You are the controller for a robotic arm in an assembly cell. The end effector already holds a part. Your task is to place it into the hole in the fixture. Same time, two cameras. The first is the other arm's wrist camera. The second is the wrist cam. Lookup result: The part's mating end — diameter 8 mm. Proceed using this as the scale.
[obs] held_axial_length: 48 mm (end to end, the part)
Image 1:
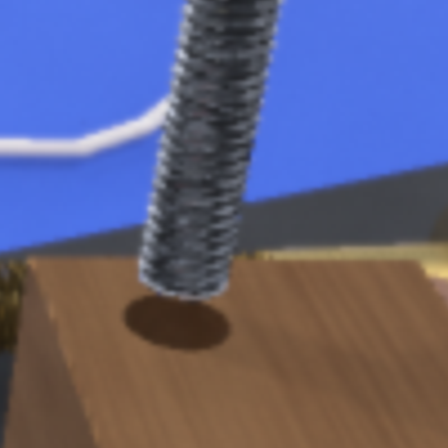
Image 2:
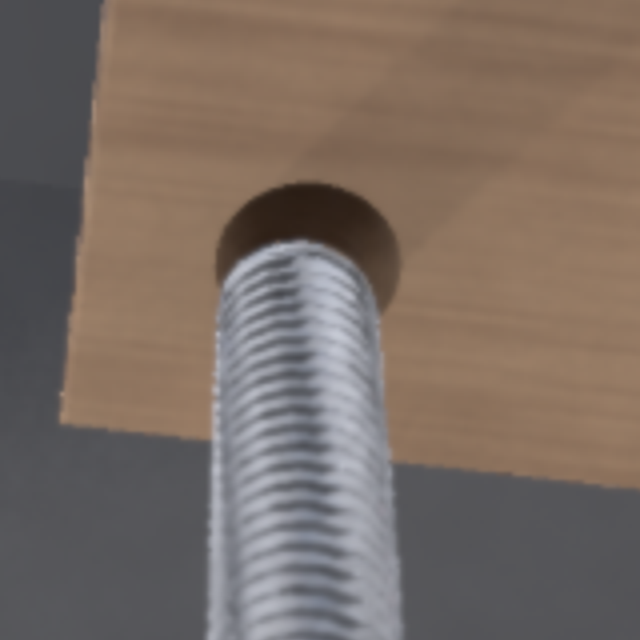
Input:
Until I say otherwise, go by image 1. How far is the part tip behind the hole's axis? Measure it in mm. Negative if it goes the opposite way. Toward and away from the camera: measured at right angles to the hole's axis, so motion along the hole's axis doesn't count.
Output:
0.6
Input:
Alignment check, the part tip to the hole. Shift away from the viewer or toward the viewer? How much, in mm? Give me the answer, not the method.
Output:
Toward, 0.6 mm
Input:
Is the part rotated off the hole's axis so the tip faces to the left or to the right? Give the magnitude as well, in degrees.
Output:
0°
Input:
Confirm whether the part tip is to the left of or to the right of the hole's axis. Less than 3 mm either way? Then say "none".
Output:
none
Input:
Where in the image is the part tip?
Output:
(181, 280)
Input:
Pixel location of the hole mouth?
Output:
(176, 322)
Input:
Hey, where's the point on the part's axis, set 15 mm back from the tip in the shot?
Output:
(209, 128)
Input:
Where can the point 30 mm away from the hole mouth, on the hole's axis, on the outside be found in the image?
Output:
(231, 13)
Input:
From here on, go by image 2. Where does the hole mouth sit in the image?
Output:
(308, 265)
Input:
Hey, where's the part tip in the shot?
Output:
(297, 307)
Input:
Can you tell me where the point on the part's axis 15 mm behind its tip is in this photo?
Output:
(302, 497)
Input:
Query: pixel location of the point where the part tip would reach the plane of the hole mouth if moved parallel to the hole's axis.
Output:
(295, 263)
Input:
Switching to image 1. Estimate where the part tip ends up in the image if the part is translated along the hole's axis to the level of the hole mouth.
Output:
(175, 318)
